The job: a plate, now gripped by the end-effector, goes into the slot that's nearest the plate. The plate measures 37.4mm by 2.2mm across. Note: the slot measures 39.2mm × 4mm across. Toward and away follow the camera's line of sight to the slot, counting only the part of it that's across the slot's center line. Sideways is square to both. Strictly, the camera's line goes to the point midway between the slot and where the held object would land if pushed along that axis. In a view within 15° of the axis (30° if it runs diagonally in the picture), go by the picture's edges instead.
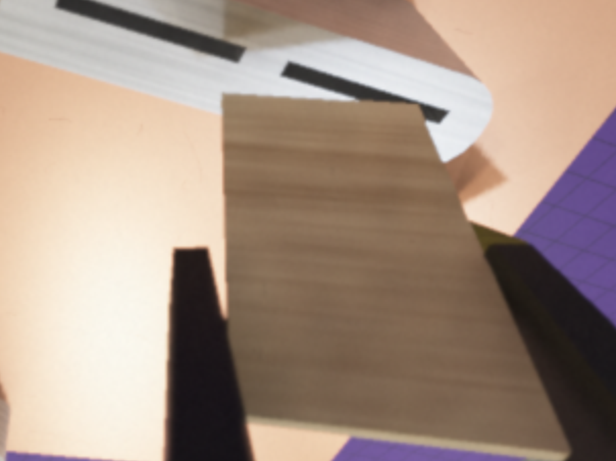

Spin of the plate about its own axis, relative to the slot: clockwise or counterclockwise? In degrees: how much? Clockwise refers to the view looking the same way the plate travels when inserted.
Counterclockwise, 18.5°
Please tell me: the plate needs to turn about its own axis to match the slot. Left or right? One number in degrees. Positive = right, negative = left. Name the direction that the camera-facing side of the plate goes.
18.5
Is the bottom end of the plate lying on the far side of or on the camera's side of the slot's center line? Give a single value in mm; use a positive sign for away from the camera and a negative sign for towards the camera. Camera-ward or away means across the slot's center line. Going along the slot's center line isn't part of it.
-10.3
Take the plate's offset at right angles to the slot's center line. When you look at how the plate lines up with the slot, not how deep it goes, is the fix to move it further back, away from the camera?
Yes
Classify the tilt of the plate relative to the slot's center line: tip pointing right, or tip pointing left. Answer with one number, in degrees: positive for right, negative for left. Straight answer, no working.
6.6
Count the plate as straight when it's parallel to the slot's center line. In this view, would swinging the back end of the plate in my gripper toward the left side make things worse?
Yes
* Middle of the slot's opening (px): (366, 93)
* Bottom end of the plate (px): (316, 102)
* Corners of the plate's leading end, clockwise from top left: (221, 91), (417, 103), (414, 113), (220, 100)
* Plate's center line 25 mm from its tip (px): (336, 186)
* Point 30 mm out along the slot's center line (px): (421, 186)
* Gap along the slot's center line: 8.3 mm
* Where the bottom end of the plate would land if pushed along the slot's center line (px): (306, 80)
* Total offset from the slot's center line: 13.7 mm
